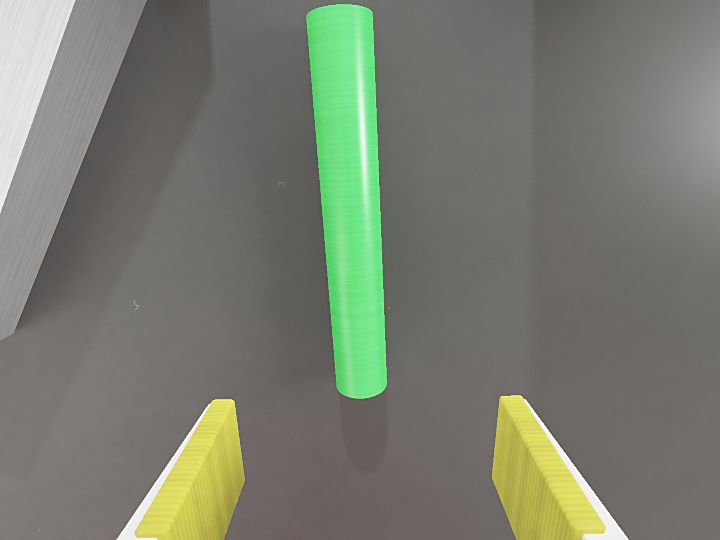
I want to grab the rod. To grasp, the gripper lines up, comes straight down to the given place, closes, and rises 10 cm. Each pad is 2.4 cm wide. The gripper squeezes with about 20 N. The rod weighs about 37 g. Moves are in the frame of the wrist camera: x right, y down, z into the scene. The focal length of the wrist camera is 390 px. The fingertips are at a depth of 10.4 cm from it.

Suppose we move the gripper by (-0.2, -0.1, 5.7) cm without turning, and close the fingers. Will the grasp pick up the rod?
Yes
